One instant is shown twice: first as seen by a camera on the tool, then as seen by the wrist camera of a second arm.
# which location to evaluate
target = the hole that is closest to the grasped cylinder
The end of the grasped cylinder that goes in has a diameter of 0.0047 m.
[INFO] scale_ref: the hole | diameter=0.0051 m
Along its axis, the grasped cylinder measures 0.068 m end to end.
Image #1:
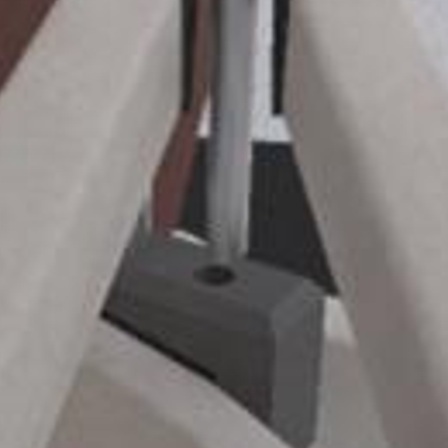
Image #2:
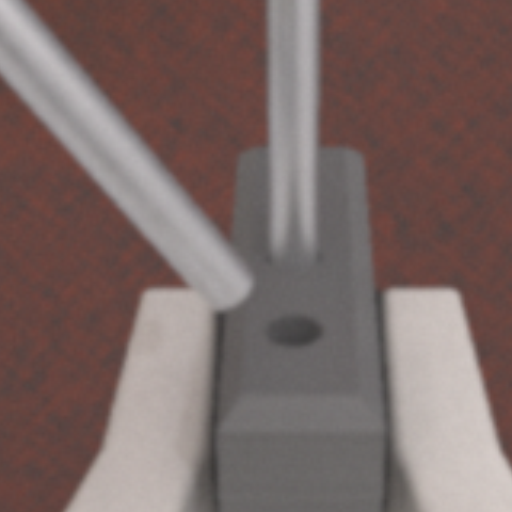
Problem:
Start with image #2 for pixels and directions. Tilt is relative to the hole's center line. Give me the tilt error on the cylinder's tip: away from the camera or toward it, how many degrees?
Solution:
Away from the camera, 13°
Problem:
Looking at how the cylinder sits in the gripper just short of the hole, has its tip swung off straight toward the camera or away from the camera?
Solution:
Its tip has swung 13° away from the camera.
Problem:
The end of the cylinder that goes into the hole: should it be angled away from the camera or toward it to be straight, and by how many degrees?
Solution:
Toward the camera, 13°
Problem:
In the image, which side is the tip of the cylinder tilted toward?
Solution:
Right
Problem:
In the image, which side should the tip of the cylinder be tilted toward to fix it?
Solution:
Left
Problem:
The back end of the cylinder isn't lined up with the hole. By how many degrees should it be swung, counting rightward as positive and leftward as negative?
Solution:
+29°
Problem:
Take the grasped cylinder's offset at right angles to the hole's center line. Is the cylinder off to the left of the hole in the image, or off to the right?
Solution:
It's off to the left.
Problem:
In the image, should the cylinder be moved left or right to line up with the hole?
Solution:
Right
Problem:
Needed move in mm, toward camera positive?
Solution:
-4 mm
